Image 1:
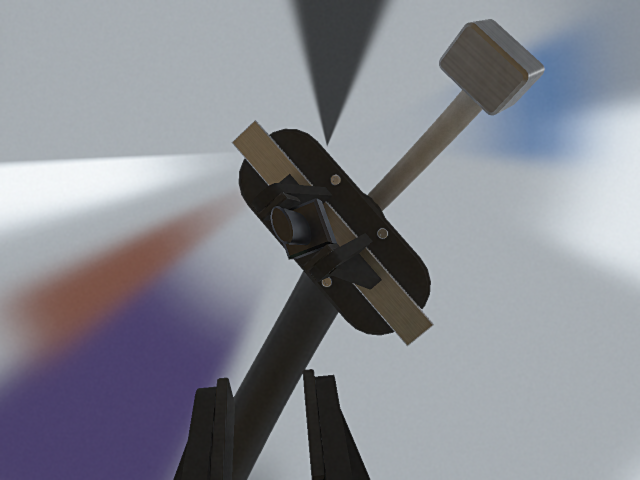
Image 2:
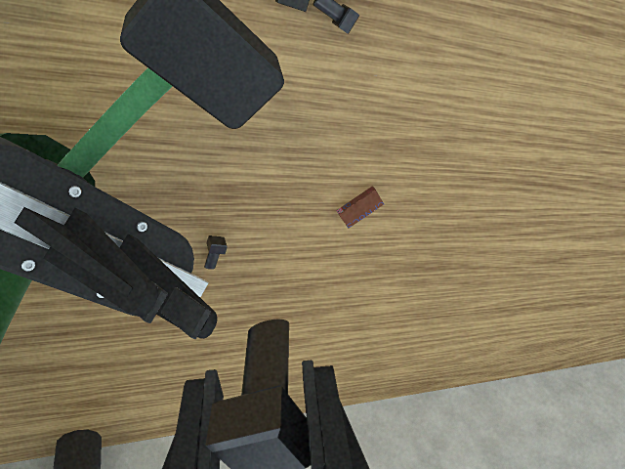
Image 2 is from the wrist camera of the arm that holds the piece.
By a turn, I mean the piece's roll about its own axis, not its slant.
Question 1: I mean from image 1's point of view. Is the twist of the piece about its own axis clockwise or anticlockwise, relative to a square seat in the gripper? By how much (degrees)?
20 degrees clockwise
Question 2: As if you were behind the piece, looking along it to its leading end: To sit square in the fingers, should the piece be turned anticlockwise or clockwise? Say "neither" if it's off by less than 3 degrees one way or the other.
clockwise
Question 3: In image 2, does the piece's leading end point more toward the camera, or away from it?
away
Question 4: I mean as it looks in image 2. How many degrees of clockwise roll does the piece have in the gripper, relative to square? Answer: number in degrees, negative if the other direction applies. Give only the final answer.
-20
